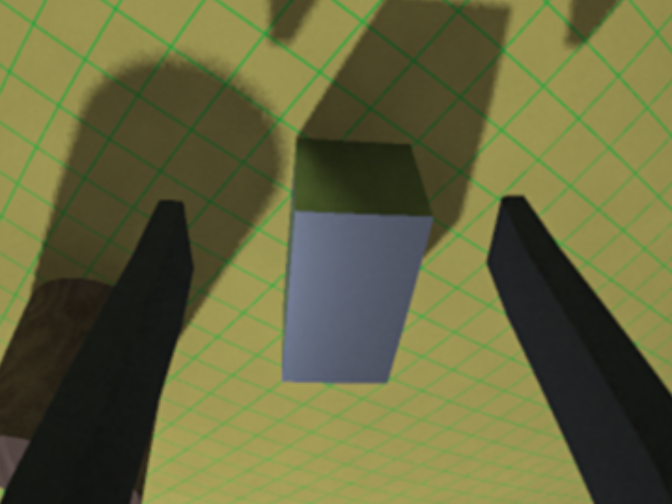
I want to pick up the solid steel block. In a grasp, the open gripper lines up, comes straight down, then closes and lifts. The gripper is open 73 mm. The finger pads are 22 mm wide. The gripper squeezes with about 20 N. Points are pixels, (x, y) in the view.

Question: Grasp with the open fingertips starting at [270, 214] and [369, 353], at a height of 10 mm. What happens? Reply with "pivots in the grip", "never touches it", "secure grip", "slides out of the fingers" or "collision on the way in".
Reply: collision on the way in
